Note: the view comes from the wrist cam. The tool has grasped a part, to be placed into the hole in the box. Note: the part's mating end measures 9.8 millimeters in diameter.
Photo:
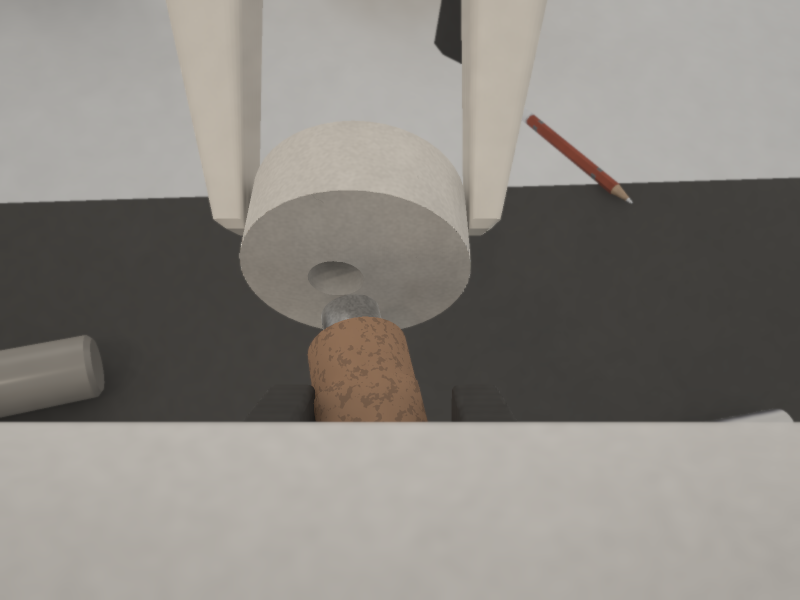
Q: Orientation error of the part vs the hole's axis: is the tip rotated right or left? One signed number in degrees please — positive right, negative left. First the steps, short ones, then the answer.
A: Tip at x=349, y=310
10 mm back along its center line: x=359, y=362
If it were straight, that would be at x=346, y=363
The difference has a component of 12.9 px right
At about 6.34 px/mm, that's 12.9 / 6.34 = 2.0 mm
Its rear end leans asin(2.0 / 10) = 12° that way, so its tip points left
Answer: -12

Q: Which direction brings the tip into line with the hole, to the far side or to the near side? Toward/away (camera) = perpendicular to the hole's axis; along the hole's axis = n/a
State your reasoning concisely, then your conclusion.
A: Tip at x=349, y=310, hole at x=335, y=278
Gap along the axis ≈ 8.1 mm
Pushed straight in, it lands at x=352, y=272
Its miss has a component of 7.6 px to the near side
Scale that way ≈ 3.42 px/mm
Offset = 7.6 / 3.42 = 2.2 mm
Answer: Far side
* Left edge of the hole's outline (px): x=307, y=276
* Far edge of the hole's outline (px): x=335, y=295
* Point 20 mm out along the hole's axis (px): x=327, y=379
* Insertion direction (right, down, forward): [0.00, -0.82, 0.58]
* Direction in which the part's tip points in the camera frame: [-0.20, -0.81, 0.55]
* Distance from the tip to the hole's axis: 3.6 mm
